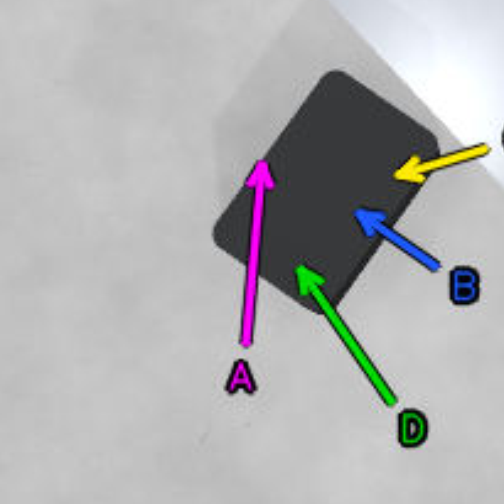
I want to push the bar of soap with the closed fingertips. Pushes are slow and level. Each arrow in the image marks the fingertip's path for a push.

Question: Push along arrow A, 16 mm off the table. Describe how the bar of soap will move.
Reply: It slides, and turns clockwise by about 35° (seen from above).
